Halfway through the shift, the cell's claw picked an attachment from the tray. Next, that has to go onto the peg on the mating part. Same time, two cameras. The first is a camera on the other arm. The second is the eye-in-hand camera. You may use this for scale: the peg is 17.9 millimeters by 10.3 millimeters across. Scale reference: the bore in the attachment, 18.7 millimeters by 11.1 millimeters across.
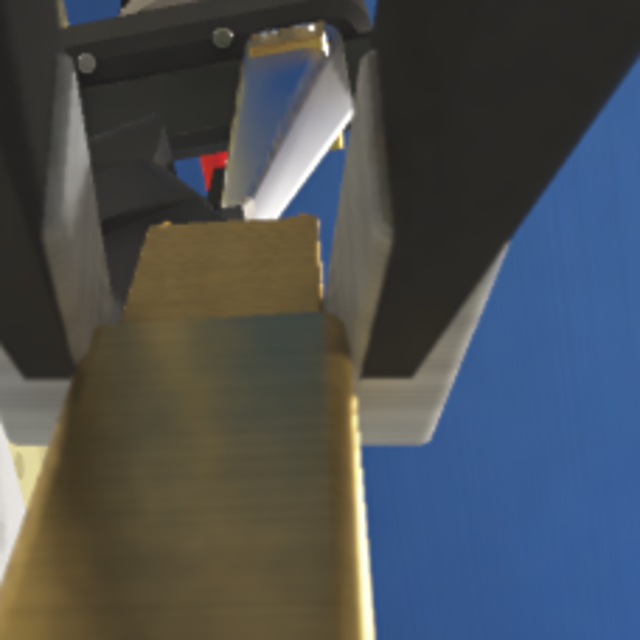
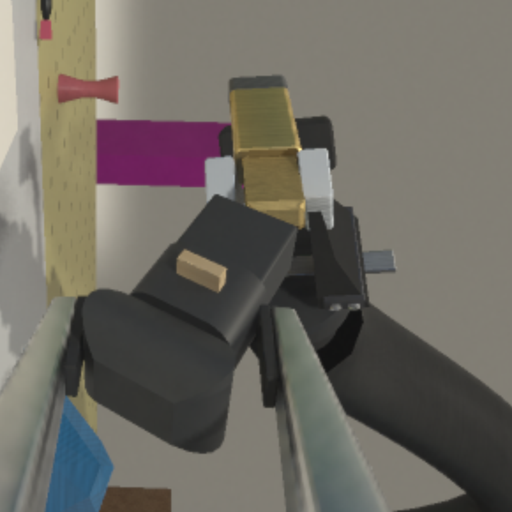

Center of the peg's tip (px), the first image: [237, 257]
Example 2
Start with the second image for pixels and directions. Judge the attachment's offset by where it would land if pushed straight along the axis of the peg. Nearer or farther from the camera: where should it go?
farther
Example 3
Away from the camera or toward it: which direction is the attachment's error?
Toward the camera.
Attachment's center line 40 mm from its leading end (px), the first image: [109, 225]
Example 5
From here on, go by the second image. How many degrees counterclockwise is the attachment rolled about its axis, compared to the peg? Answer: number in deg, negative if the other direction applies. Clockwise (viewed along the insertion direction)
-8
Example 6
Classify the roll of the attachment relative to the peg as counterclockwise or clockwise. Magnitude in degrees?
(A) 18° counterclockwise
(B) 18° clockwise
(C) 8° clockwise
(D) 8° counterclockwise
C
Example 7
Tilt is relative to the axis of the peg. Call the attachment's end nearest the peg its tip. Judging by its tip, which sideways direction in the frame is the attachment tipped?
Right
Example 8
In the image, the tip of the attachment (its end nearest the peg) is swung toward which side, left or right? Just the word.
right
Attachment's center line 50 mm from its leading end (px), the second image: [151, 374]
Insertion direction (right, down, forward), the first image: [-0.07, 0.44, -0.90]
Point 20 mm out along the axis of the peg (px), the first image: [245, 192]
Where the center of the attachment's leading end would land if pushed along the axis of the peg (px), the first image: [179, 451]
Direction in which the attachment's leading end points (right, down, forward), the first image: [0.41, 0.37, -0.83]
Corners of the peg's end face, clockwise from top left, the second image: [248, 206], [304, 204], [304, 229], [248, 231]
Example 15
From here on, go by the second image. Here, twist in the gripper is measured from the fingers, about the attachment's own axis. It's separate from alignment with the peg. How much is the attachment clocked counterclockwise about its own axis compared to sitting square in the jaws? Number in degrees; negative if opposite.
-1
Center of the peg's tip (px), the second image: [276, 218]
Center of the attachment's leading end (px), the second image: [252, 231]
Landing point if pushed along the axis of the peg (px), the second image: [244, 153]
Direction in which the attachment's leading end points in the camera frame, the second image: [0.52, -0.47, 0.72]
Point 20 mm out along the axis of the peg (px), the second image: [283, 261]
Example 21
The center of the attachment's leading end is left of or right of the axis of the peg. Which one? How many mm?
Left, 7 mm
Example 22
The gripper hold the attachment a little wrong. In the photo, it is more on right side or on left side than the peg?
Left side
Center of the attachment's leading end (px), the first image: [202, 314]
